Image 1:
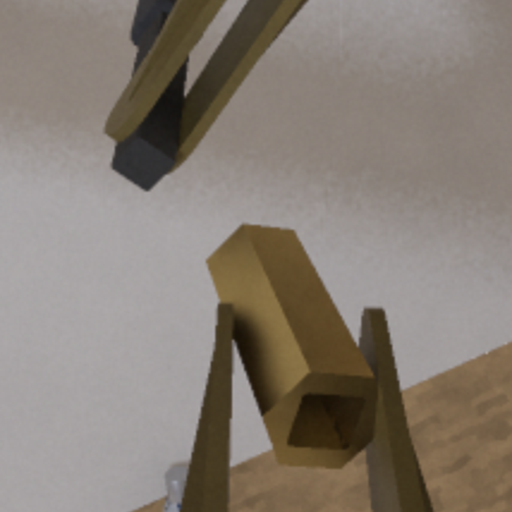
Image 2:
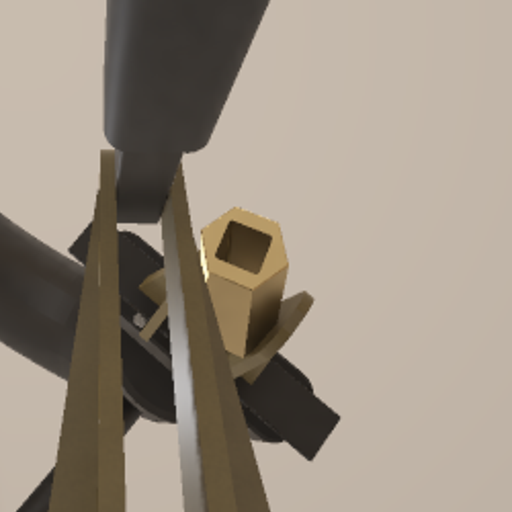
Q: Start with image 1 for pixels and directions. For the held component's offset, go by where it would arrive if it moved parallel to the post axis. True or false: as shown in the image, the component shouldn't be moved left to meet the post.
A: False

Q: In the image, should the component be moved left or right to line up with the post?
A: Left

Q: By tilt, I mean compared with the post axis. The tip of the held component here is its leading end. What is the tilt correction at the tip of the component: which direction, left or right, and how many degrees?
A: Right, 13°

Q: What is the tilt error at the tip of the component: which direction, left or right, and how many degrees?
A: Left, 13°

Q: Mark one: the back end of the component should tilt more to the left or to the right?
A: left

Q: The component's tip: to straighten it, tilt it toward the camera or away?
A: Toward, by 8°.

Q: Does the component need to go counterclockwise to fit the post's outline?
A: No

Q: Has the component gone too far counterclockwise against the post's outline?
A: Yes

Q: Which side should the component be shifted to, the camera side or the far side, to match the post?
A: The camera side, 9.2 mm.

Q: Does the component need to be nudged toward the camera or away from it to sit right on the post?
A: Toward it

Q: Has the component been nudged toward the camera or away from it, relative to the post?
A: Away from it
